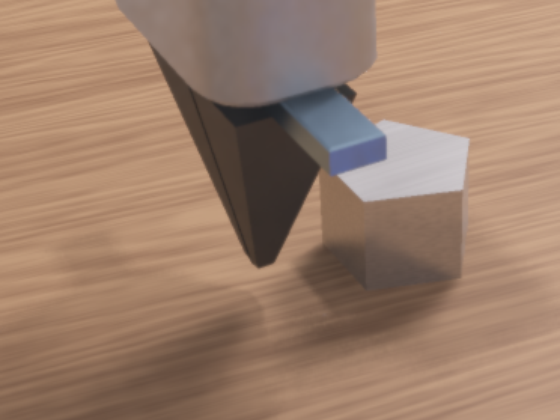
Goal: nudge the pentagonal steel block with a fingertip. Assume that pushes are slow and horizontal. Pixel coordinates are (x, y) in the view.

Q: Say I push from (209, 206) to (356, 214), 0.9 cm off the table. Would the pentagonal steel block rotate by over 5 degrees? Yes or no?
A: No
